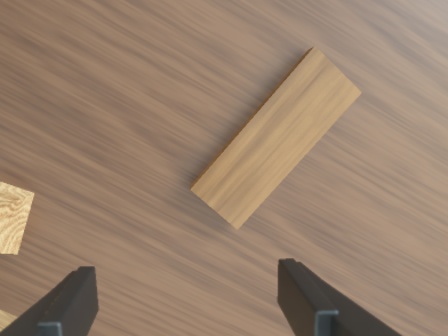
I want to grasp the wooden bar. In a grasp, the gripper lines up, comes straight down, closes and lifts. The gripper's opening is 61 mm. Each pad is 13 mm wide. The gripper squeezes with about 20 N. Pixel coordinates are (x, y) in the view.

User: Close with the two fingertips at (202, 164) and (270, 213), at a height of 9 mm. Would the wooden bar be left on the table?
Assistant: No
